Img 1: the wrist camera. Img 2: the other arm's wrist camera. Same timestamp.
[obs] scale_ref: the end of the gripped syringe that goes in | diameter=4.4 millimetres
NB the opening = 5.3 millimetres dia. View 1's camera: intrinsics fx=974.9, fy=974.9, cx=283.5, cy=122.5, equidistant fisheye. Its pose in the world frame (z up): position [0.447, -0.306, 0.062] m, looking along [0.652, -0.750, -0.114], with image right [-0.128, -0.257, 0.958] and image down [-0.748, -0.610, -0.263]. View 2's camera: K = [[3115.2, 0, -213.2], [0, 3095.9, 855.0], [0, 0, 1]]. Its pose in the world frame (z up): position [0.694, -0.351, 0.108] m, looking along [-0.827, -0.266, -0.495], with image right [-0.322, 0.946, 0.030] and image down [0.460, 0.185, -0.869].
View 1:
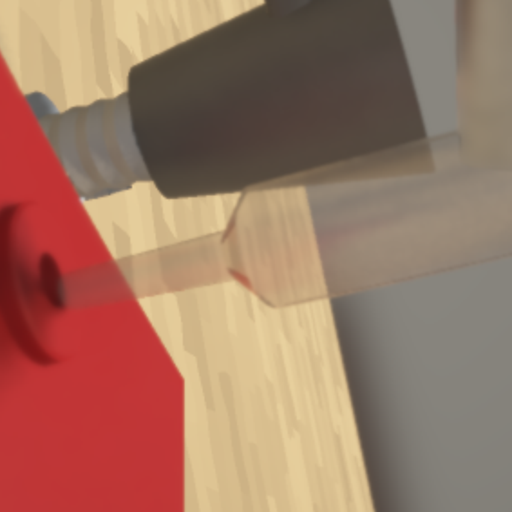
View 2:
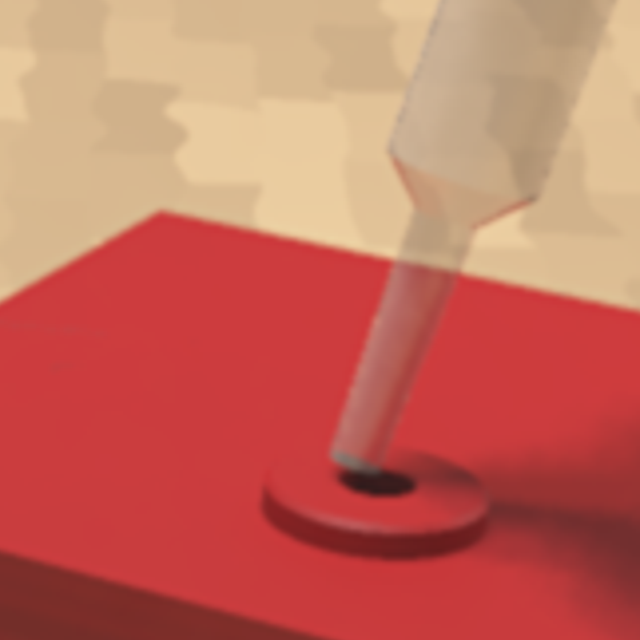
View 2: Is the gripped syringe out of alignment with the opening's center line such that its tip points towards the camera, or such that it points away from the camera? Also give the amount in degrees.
towards, 8°
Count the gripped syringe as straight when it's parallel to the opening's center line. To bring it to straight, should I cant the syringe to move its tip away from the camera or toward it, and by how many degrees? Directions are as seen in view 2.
Tip away from the camera, 8°
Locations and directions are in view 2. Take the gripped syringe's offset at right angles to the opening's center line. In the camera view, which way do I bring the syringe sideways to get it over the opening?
To the right
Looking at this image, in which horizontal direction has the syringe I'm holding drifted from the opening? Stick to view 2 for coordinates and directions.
To the left.
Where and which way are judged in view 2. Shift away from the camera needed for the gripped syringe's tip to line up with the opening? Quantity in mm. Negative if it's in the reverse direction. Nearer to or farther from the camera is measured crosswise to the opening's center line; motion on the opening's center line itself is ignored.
-1
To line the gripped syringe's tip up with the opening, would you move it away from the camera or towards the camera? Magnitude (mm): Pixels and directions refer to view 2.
towards, 1 mm
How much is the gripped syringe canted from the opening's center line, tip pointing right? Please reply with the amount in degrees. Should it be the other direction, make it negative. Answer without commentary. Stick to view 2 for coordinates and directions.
-13
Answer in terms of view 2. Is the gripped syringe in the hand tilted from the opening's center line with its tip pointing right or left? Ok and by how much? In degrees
left, 13°
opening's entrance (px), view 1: [51, 279]
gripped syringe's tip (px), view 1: [70, 291]
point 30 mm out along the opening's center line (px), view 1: [370, 198]
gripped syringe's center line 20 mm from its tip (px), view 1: [261, 247]
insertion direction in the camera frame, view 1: [-0.96, 0.26, 0.11]
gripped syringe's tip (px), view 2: [354, 462]
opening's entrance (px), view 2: [377, 482]
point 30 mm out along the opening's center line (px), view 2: [436, 42]
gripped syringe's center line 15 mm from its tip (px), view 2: [433, 252]
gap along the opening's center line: 1 mm
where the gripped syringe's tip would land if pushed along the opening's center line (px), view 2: [352, 476]
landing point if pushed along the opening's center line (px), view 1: [60, 293]
